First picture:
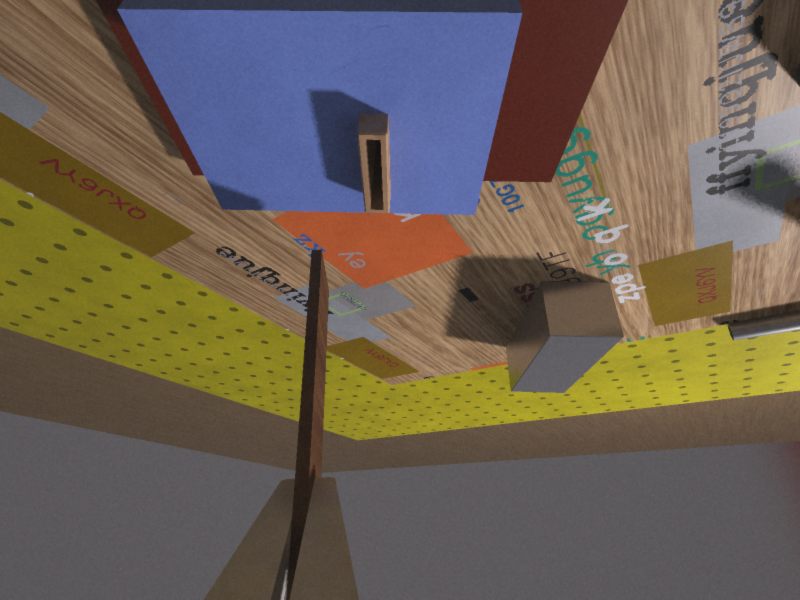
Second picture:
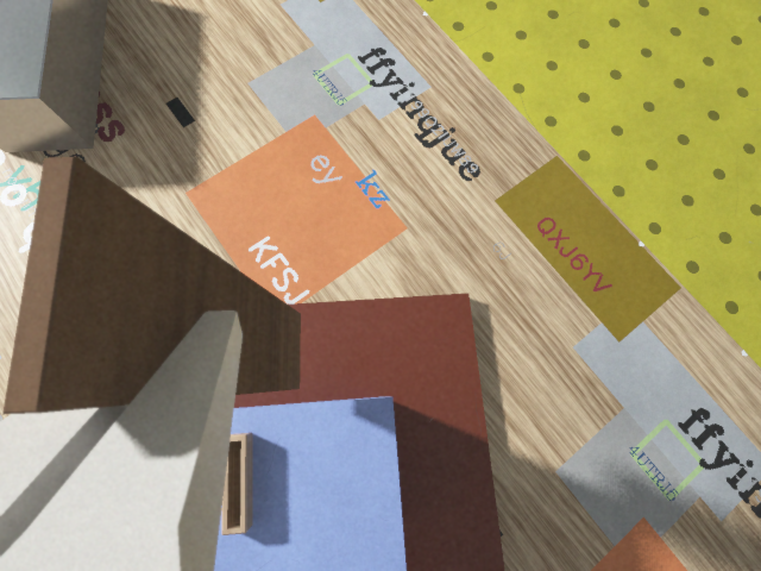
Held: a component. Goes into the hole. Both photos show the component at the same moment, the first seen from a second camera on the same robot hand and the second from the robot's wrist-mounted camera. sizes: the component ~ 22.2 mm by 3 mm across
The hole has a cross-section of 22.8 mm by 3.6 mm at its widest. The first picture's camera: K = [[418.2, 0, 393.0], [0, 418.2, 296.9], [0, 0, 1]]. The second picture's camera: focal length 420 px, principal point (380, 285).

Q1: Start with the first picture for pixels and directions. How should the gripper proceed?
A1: Tilt the component's back end 4.4° left and 2.6° away from the camera, pivoting on its tip. Turn it 2.5° counterclockwise, as seen from its back end. Move the component 11.7 mm right and 38.7 mm towards the camera. Then slide it straight in.
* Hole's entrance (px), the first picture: (374, 178)
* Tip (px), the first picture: (320, 271)
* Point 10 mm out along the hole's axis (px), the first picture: (372, 208)
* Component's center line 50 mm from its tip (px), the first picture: (312, 431)
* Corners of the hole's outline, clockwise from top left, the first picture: (364, 139), (380, 139), (383, 209), (370, 209)
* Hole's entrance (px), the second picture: (234, 483)
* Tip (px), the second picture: (295, 350)
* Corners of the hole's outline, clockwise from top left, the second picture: (228, 441), (241, 440), (240, 527), (227, 529)
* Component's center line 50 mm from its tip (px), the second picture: (231, 332)
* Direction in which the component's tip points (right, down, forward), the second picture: [0.04, 0.22, 0.97]
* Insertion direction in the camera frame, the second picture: [-0.05, 0.25, 0.97]
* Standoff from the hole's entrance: 4.2 mm
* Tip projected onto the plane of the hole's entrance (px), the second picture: (297, 352)
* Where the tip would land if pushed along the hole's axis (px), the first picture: (322, 260)
